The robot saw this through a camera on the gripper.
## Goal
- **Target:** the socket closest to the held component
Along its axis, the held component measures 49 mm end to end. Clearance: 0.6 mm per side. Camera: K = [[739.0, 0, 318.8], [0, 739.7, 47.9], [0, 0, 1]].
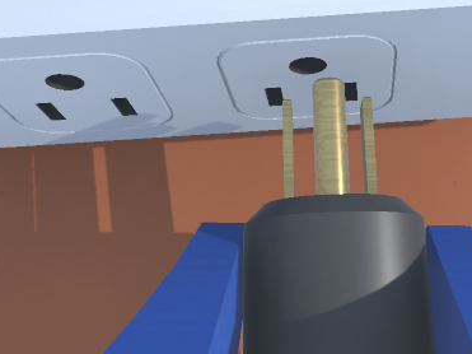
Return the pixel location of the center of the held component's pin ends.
(327,93)
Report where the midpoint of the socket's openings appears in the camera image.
(310,81)
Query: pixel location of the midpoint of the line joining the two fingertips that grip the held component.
(335,256)
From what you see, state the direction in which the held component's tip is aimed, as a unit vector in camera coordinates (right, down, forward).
[-0.04, -0.93, 0.36]
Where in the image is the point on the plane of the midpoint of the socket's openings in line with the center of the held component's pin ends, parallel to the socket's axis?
(325,69)
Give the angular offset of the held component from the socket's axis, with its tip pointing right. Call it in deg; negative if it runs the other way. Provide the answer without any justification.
+1
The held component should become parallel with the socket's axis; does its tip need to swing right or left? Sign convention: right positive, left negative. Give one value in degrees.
-1
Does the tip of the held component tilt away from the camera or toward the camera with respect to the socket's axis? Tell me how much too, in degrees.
7° toward
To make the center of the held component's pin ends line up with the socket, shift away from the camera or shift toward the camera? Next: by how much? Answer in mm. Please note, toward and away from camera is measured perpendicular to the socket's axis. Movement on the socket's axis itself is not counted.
4.4 mm away
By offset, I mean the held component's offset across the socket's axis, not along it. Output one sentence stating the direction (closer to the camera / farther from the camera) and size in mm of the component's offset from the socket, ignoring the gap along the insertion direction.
The component is 4.4 mm closer to the camera.
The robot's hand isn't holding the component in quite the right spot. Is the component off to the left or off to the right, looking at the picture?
It's off to the right.
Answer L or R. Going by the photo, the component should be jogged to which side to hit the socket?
L
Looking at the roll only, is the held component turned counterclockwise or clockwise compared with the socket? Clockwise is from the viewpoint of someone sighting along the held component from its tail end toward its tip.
Clockwise
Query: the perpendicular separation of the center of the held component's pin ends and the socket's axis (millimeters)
5.2
